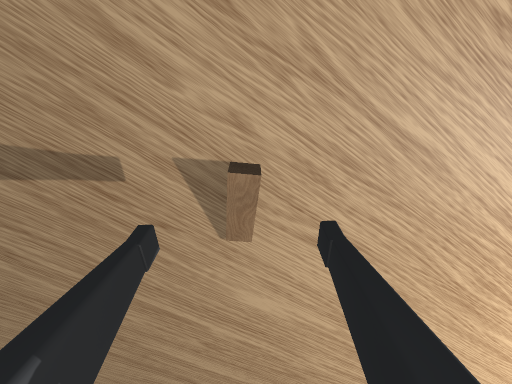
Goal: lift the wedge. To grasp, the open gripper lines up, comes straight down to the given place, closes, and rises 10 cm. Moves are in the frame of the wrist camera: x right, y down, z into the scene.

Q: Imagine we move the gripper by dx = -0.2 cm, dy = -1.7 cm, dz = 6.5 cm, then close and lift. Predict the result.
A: It's held firmly, and lifts cleanly.

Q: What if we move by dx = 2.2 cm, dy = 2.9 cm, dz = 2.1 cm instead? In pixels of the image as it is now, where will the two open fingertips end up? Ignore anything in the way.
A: (205, 276) and (343, 273)

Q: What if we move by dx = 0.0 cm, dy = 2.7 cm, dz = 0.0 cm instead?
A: (157, 285) and (318, 282)
